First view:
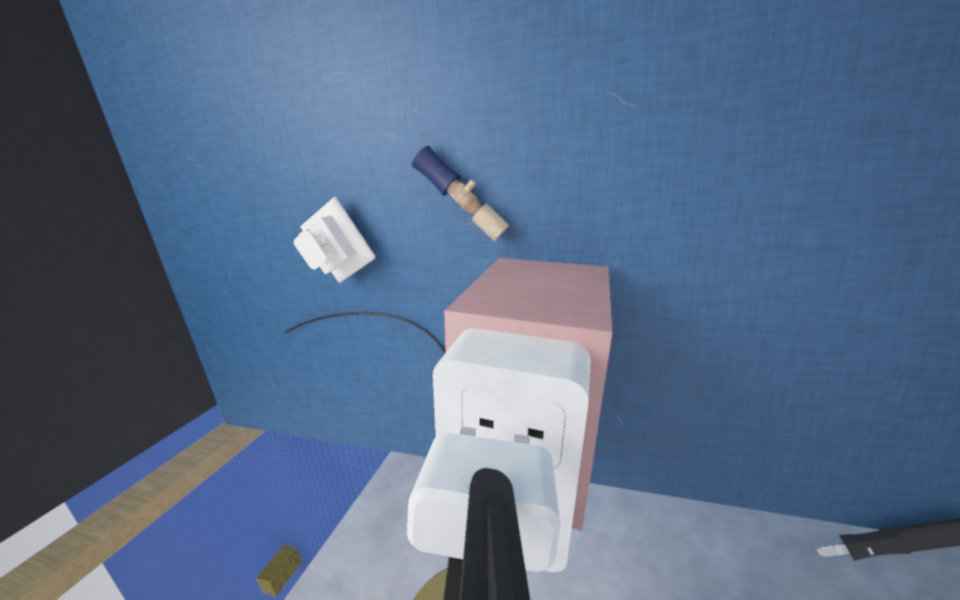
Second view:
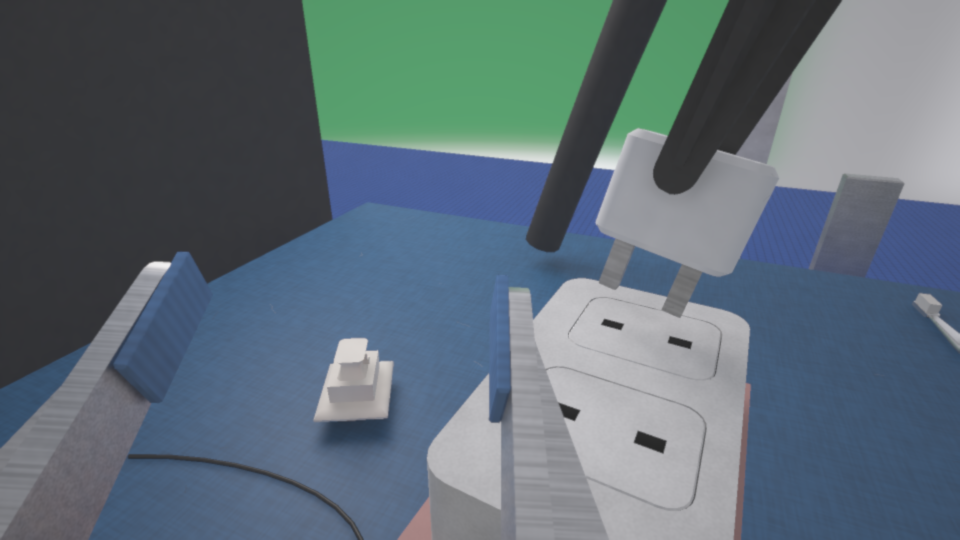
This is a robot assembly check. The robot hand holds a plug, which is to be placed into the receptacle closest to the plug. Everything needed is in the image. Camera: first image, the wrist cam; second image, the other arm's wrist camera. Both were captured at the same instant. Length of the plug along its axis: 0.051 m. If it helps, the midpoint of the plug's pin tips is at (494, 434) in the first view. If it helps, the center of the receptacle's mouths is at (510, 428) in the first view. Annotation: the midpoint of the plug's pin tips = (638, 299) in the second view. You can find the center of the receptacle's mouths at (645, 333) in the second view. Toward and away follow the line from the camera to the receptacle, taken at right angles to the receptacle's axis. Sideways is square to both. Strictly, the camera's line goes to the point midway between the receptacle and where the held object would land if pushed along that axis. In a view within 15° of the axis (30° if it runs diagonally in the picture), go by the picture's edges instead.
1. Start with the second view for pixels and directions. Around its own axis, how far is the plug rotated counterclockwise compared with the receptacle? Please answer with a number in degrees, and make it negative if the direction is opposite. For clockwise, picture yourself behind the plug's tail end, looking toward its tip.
-3

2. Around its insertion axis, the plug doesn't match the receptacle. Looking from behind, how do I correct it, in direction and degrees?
Counter-clockwise by 3°

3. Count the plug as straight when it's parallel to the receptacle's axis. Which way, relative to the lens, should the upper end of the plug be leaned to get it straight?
Toward the lens

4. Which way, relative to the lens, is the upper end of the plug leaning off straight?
Away from the lens

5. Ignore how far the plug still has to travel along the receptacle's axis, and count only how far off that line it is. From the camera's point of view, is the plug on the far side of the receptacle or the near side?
The far side

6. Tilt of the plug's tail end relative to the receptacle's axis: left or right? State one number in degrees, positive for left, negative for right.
-11

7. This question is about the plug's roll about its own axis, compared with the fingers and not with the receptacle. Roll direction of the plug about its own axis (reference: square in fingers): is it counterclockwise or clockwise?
Counterclockwise
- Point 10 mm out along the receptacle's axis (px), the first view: (505, 444)
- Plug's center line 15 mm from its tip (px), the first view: (491, 456)
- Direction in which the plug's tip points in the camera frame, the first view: [0.12, -0.19, 0.98]
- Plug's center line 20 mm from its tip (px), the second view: (662, 244)
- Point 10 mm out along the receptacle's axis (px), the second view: (650, 307)
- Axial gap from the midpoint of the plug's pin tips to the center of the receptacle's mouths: 10.0 mm
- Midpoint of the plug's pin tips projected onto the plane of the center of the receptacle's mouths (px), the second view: (634, 324)
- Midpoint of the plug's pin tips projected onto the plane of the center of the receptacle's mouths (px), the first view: (500, 419)

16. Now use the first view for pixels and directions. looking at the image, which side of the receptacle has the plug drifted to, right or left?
left

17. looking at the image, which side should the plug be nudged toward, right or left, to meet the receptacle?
right
